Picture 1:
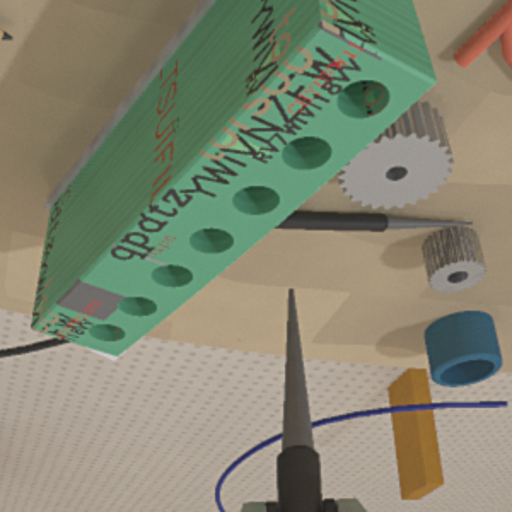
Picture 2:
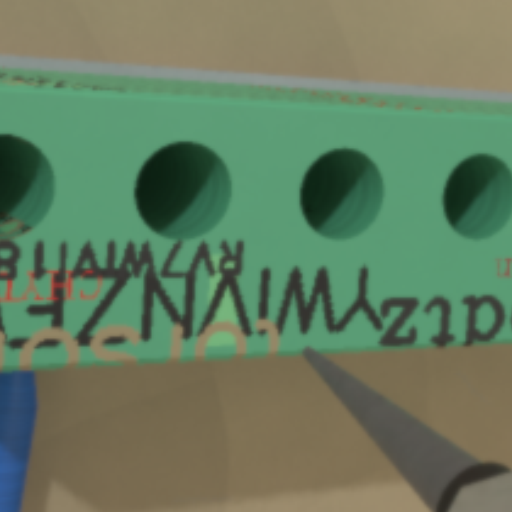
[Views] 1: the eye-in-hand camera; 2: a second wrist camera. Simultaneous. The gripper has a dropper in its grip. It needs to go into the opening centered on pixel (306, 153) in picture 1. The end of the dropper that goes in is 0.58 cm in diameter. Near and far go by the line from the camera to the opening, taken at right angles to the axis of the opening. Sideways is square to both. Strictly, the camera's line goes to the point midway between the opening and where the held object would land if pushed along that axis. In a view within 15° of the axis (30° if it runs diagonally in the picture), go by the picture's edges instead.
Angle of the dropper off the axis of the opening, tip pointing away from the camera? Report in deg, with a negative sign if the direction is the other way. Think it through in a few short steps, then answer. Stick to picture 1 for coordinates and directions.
If it were straight, the dropper would be seen about 59° from end-on
It's seen about 52° from end-on
Its rear end leans 59 - 52 = 7° towards the camera, so its tip points away from the camera
So: 7

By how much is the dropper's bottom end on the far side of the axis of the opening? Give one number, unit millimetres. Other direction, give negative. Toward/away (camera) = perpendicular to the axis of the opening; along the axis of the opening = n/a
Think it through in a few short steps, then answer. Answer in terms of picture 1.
Picture 1: tip at (291, 289), opening at (306, 153)
Picture 2: tip at (307, 352), opening at (184, 191)
Let g be the gap along the axis, d the offset away from picture 1's camera, and s the offset to the right in picture 1
s ≈ -6.1 mm
In picture 1 it looks 27.4 mm out along the axis: 0.75 g + 0.66 d + 0.01 s = 27.4
In picture 2 it looks 10.9 mm across the axis (down is positive): -0.84 d - 0.54 s = 10.9
Solving: g = 44.6 mm, d = -9.1 mm
So: -9.1
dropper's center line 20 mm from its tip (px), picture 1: (294, 372)
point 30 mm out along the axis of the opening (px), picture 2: (283, 226)
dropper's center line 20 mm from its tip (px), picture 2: (386, 423)
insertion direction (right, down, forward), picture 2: [-0.58, -0.13, 0.80]
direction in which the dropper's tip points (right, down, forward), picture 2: [-0.50, -0.22, 0.84]
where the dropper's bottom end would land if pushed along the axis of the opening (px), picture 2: (154, 273)
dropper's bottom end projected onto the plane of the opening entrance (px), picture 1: (279, 131)

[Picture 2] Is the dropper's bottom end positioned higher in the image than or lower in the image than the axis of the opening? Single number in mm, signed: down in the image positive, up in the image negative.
10.9
